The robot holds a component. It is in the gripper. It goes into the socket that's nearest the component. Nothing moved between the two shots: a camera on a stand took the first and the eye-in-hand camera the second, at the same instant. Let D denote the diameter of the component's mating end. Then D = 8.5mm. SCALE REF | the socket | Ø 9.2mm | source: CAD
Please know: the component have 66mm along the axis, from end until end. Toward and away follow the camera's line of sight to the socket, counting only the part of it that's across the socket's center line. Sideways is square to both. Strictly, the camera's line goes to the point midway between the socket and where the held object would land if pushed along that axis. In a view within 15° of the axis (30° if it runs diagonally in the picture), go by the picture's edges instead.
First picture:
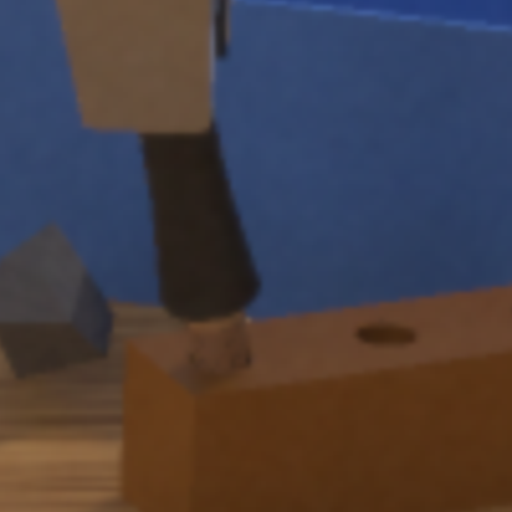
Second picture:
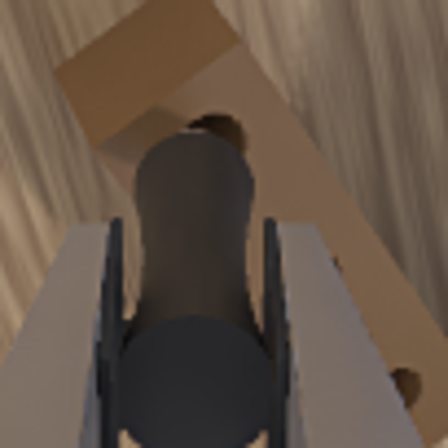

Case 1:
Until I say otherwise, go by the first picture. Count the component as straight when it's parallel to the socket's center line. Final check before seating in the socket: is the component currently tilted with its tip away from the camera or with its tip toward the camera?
It is tilted with its tip 15° away from the camera.

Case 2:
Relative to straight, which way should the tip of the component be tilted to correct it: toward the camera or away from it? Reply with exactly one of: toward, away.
toward

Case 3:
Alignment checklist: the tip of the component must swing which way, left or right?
left

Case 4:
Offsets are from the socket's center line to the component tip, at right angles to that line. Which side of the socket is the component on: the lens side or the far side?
the lens side
